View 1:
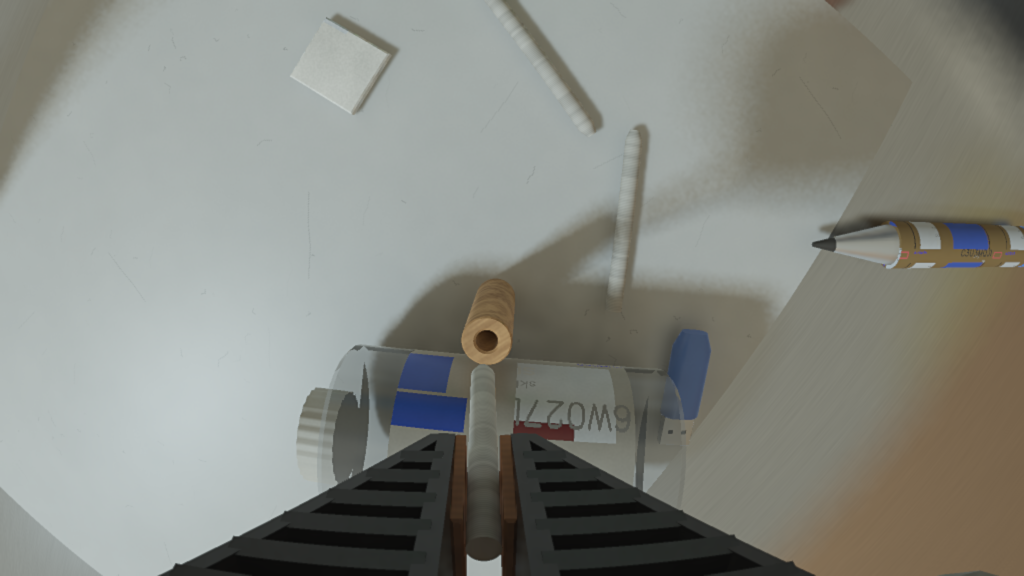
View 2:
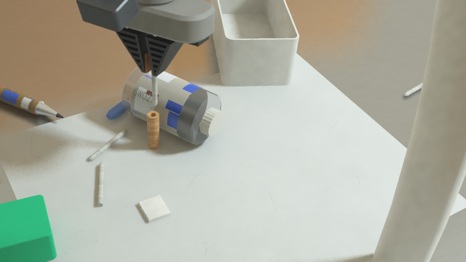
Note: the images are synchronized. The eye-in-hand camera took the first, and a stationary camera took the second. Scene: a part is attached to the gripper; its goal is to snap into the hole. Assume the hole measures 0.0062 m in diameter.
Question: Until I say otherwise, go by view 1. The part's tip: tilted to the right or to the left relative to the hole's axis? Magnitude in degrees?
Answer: 5.1° left

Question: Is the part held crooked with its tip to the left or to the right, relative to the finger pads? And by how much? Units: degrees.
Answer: 0.0°

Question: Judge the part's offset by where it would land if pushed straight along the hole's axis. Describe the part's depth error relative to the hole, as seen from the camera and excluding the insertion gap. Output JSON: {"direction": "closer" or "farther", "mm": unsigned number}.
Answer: {"direction": "farther", "mm": 4}

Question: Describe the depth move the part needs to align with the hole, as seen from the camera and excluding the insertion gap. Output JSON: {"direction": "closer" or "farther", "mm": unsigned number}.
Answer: {"direction": "closer", "mm": 4}

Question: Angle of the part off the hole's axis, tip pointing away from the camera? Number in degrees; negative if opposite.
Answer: -5.5

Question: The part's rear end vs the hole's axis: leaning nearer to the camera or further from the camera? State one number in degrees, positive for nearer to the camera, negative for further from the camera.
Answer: -5.5

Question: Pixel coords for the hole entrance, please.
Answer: [486, 341]

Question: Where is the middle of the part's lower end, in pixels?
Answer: [482, 369]

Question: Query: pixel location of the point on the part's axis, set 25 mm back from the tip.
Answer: [483, 423]

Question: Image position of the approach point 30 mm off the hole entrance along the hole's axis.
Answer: [477, 384]

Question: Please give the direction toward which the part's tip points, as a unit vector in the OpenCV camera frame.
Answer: [-0.04, -0.32, 0.95]

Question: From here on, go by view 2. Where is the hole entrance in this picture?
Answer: [152, 114]

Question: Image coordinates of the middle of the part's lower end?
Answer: [154, 105]

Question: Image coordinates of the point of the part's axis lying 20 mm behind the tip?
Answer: [154, 89]

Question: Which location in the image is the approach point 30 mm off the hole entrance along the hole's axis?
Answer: [152, 93]

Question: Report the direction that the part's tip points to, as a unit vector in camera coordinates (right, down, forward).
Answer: [-0.06, 0.83, 0.55]

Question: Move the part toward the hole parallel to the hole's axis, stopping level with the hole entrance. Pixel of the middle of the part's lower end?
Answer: [155, 112]

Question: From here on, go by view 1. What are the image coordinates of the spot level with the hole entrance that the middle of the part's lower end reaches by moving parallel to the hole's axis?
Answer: [485, 355]
